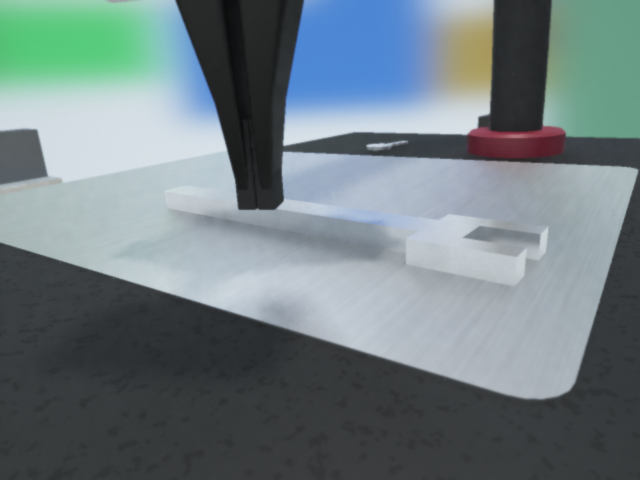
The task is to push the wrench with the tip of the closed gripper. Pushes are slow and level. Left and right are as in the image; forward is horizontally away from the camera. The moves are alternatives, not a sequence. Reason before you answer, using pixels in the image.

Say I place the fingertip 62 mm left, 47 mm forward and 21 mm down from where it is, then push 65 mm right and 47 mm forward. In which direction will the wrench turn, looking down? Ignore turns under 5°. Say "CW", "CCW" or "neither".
Center of mass: (322, 220)
Path: (158, 229) to (287, 202)
Looking along the push, its line passes 52 mm left of the center of mass.
Pushing on the left turns it clockwise.
Answer: CW

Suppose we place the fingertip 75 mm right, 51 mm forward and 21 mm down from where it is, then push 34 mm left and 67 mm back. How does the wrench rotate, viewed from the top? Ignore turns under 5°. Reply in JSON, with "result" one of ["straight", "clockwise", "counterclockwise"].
Center of mass: (322, 220)
Path: (416, 213) to (363, 260)
Looking along the push, its line passes 42 mm left of the center of mass.
Pushing on the left turns it clockwise.
Answer: {"result": "clockwise"}

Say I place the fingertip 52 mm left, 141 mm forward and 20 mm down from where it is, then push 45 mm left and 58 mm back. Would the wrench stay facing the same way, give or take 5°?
Center of mass: (322, 220)
Path: (214, 189) to (118, 213)
Looking along the push, its line passes 120 mm right of the center of mass.
Pushing on the right turns it counterclockwise.
Answer: No
